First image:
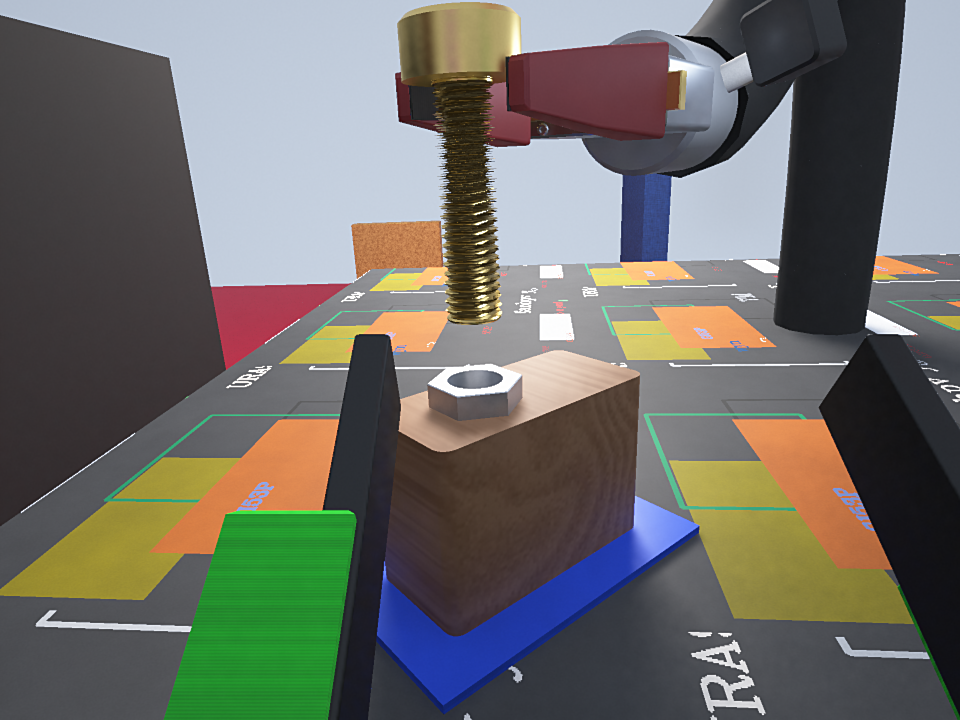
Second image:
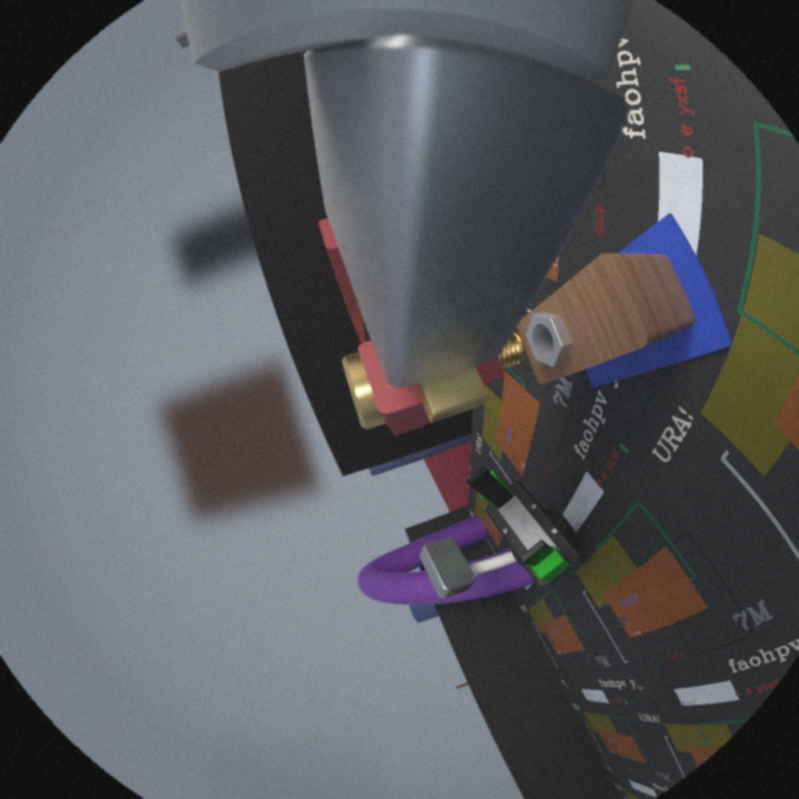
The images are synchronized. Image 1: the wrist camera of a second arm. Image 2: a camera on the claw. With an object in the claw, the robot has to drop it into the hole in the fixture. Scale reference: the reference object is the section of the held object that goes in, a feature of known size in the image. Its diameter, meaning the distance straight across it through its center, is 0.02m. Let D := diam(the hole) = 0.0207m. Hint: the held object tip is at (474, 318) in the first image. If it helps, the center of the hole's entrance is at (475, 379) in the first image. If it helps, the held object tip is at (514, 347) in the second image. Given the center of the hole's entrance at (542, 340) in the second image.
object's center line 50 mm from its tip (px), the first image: (466, 170)
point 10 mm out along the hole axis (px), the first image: (473, 352)
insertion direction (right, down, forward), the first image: [0.04, 0.95, 0.32]
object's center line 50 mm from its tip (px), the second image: (436, 369)
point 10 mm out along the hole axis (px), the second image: (530, 343)
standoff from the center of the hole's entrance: 22.5 mm
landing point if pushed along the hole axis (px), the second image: (543, 339)
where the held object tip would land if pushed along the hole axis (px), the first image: (477, 377)

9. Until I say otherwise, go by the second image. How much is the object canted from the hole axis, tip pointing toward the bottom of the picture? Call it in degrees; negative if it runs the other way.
0

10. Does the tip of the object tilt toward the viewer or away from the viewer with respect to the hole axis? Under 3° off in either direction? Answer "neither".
neither

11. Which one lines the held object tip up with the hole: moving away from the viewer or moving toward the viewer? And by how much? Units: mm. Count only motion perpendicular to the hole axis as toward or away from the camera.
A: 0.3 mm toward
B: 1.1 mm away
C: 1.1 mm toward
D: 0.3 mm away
B

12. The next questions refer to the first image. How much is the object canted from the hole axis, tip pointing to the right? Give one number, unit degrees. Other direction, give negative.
0
